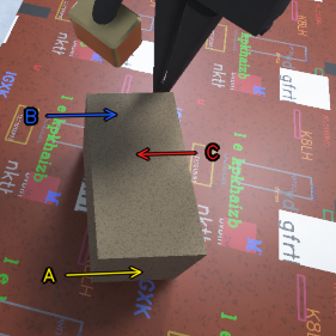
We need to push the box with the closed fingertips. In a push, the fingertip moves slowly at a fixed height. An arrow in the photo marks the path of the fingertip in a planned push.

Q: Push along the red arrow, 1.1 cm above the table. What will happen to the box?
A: It slides, and turns counterclockwise by about 20° (seen from above).
